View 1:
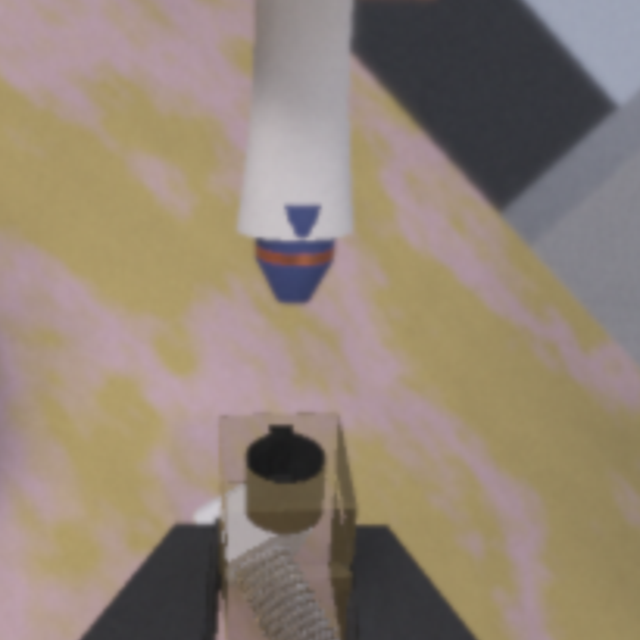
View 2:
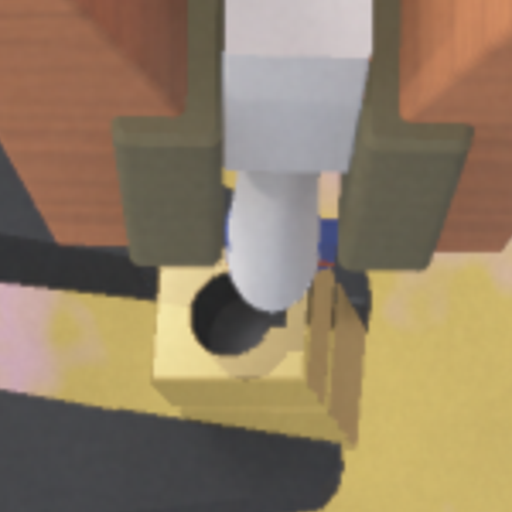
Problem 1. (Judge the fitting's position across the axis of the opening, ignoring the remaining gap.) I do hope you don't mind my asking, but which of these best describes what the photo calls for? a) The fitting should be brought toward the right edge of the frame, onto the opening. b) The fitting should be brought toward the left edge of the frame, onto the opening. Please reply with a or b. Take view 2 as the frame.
b
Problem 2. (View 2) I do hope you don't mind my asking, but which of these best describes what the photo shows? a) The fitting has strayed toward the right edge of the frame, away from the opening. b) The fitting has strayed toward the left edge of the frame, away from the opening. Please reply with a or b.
a
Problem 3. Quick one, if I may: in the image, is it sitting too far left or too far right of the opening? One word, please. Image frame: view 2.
right
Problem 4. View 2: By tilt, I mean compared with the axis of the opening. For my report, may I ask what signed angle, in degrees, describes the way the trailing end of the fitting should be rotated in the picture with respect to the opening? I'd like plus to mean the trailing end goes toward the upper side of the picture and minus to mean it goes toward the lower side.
+3°
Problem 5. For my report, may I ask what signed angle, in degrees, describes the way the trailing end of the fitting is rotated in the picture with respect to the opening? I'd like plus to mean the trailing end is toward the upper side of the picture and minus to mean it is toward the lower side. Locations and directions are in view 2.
-3°
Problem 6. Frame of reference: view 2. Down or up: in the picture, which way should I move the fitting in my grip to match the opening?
up
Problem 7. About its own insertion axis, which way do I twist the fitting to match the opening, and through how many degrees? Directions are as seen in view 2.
Clockwise, through 4 degrees.
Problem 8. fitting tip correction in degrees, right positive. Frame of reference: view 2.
16
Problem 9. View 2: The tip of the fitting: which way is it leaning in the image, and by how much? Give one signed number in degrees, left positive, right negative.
16°
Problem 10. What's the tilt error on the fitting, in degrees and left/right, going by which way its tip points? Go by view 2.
16° left
